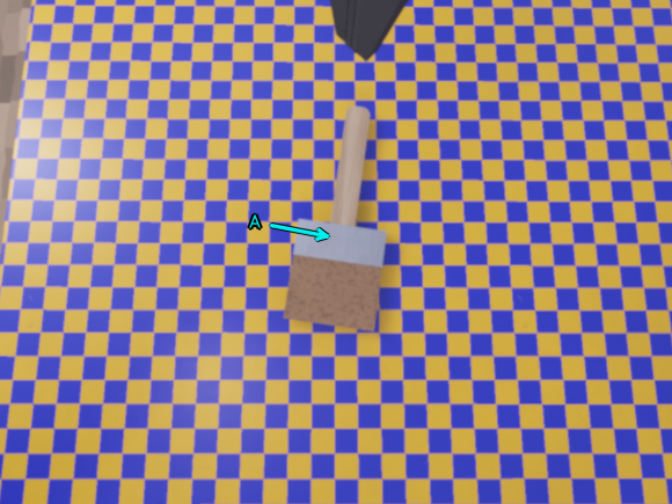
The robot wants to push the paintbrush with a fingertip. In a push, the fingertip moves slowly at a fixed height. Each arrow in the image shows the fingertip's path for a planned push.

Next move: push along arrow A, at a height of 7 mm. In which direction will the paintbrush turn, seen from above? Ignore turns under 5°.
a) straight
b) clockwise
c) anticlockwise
a
